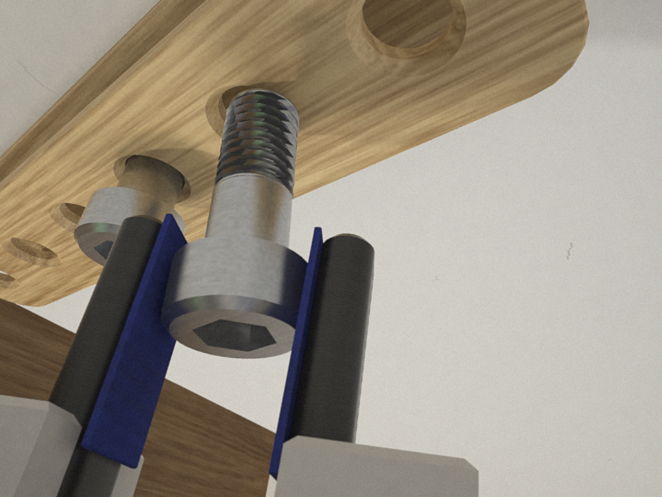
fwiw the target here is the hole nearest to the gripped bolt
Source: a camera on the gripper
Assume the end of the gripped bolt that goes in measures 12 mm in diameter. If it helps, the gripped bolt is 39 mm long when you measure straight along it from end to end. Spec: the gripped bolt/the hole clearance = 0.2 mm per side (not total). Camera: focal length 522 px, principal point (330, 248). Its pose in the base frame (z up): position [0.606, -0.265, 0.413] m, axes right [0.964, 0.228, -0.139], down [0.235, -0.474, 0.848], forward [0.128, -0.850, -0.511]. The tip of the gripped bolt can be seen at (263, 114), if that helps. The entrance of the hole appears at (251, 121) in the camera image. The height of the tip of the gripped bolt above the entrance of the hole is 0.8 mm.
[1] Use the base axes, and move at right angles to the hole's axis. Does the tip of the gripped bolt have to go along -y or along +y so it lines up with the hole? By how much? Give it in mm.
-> 3 mm -y
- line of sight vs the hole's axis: 48 deg
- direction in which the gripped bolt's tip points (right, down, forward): [0.02, -0.85, 0.52]
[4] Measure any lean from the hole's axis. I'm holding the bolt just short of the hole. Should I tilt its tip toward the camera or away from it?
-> Toward the camera.
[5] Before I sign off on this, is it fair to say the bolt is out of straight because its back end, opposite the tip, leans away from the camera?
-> No
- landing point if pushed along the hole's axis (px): (264, 111)
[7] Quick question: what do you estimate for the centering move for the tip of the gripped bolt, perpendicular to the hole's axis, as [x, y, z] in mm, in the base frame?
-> [-1.8, -3.2, 0.0]
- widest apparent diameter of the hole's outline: 75 px
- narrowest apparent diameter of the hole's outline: 49 px
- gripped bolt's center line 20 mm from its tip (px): (250, 214)
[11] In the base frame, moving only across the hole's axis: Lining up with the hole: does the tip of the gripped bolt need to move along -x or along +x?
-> -x
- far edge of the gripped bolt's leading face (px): (256, 137)
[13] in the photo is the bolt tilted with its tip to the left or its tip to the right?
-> left
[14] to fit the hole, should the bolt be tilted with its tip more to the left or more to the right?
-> right
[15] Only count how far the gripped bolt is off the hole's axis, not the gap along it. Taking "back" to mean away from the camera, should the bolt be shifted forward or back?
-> back
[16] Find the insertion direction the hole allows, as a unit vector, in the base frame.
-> [0.00, 0.00, -1.00]
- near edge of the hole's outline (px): (258, 96)
